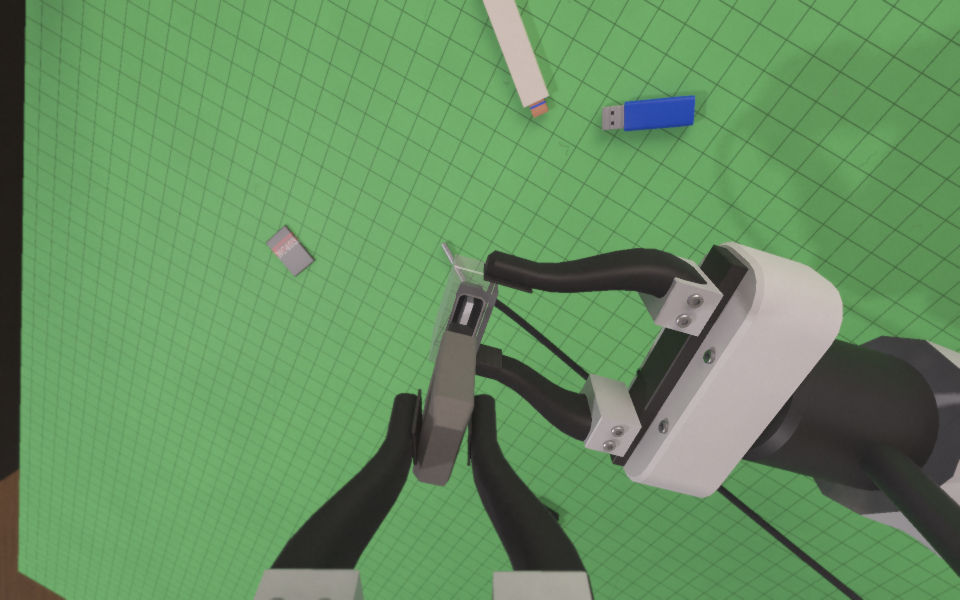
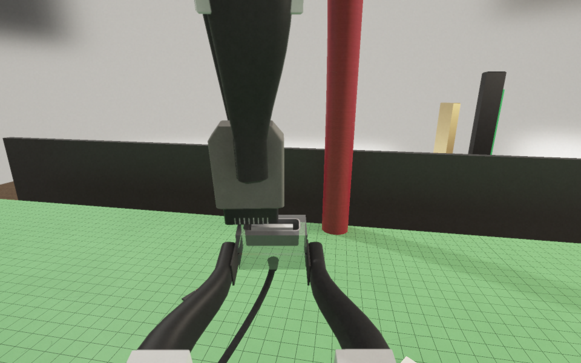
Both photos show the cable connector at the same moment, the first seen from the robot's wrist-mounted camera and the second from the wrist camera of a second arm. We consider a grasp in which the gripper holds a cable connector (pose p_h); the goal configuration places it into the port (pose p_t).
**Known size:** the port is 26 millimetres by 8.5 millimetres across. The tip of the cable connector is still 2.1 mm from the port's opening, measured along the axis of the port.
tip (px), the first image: [452, 353]
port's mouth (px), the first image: [462, 328]
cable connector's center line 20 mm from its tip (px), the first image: [447, 389]
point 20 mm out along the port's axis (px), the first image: [460, 363]
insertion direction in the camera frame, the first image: [-0.01, -0.49, 0.87]
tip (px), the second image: [252, 219]
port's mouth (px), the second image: [272, 224]
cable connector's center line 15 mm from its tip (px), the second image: [250, 193]
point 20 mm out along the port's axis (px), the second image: [271, 189]
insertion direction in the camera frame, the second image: [-0.01, 0.86, 0.51]
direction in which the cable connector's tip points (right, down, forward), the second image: [-0.01, 0.88, 0.48]
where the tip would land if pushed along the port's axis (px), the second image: [252, 223]
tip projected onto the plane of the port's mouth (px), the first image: [452, 349]

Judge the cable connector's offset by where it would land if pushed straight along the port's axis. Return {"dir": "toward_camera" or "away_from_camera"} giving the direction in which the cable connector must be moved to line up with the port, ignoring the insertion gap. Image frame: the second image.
{"dir": "toward_camera"}

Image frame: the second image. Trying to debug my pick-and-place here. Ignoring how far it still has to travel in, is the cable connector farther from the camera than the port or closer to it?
Farther

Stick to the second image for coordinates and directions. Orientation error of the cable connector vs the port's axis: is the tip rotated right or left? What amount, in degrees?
0°

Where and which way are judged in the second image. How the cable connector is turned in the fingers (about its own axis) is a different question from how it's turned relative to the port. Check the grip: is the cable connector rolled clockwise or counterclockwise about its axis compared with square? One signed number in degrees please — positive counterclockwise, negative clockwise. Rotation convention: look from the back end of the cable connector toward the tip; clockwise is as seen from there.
-13

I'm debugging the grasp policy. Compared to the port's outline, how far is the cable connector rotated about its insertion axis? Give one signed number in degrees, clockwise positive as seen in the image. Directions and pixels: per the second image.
-2°

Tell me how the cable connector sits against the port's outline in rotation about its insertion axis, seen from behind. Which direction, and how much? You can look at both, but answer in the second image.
Counterclockwise, 2 degrees

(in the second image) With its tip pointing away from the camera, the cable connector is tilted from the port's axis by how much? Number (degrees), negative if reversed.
-2

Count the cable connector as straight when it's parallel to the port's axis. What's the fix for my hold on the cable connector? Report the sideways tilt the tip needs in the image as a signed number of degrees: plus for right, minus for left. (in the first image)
-2°

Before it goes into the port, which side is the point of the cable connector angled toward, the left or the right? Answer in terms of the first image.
It's angled toward the right.
